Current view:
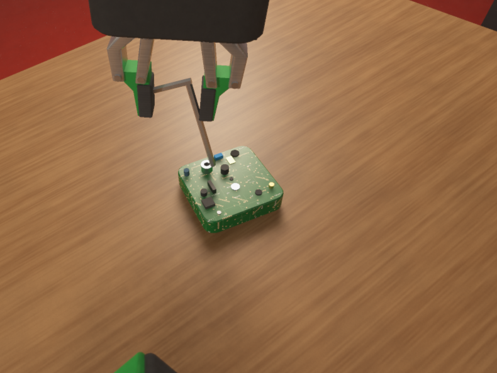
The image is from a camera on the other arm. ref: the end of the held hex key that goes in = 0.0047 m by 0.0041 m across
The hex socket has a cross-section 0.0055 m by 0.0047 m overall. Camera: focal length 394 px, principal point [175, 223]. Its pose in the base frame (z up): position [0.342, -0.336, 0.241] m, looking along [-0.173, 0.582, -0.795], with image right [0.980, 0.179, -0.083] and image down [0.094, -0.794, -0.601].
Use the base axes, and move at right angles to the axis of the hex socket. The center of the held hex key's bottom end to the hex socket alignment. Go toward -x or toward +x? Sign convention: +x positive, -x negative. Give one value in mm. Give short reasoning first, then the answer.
Move to the right ≈ -5.0 mm, along [0.99, 0.14, 0.00]
Move away from the viewer ≈ 4.1 mm, along [-0.14, 0.99, 0.00]
x: -5.0 × 0.99 + 4.1 × -0.14 = -5.5 mm
Answer: -5.5
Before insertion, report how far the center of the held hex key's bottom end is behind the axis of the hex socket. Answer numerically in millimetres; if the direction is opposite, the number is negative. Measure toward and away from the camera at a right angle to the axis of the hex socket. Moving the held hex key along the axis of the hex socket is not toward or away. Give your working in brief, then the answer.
Bottom at [213, 165], hex socket at [206, 164]
Gap along the axis ≈ 2.4 mm
Pushed straight in, it lands at [213, 167]
Its miss has a component of 3.7 px toward the viewer
Scale that way ≈ 0.89 px/mm
Offset = 3.7 / 0.89 = 4.2 mm
Answer: -4.2
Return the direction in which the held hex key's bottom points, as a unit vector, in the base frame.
[0.25, -0.12, -0.96]
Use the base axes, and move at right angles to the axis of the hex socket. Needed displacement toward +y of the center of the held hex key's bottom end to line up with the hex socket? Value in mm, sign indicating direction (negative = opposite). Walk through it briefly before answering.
Move to the right ≈ -5.0 mm, along [0.99, 0.14, 0.00]
Move away from the viewer ≈ 4.1 mm, along [-0.14, 0.99, 0.00]
y: -5.0 × 0.14 + 4.1 × 0.99 = 3.4 mm
Answer: 3.4
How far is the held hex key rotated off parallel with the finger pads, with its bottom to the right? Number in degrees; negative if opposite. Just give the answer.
19
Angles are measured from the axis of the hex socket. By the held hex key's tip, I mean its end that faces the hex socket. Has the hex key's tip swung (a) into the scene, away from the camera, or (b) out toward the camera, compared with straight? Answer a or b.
b
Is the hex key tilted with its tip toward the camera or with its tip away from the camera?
It's tilted 9° with its tip toward the camera.
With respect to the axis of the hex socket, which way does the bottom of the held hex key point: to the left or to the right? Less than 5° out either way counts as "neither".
Right
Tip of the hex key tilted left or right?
Right
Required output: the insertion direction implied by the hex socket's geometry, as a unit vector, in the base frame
[0.00, 0.00, -1.00]
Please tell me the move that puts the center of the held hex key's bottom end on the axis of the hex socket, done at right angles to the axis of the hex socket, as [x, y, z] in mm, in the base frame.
[-5.6, 3.4, 0.0]
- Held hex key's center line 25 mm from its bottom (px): [205, 139]
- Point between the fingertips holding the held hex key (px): [176, 112]
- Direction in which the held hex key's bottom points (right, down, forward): [0.30, 0.70, 0.65]
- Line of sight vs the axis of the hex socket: 46°
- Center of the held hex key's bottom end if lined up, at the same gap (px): [206, 162]
